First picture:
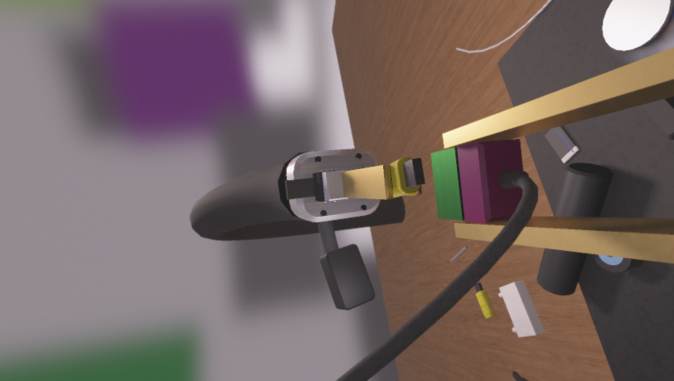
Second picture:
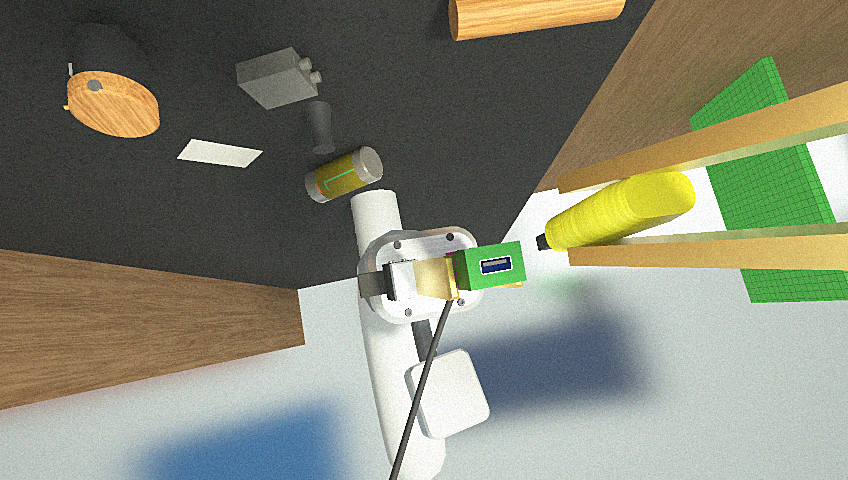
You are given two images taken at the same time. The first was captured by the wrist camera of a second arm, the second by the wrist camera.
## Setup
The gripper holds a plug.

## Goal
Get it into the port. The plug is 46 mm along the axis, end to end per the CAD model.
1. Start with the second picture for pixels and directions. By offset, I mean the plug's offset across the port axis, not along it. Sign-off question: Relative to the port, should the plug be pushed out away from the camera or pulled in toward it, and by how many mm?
In toward the camera, 6.5 mm

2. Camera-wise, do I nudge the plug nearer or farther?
nearer

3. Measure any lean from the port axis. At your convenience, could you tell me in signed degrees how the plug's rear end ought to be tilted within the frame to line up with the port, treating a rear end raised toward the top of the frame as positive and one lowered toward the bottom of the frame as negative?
-7°

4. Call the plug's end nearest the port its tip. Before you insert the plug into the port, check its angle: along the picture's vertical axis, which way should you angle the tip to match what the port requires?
Up

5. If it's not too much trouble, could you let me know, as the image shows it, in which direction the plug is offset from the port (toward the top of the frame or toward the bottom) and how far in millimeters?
Toward the top of the frame, 5.5 mm

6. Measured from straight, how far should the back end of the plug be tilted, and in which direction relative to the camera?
5°, away from the camera

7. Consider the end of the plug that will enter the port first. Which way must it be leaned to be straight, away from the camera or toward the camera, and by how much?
Toward the camera, 5°

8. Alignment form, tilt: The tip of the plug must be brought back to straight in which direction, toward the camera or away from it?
The tip must be brought back 5° toward the camera.
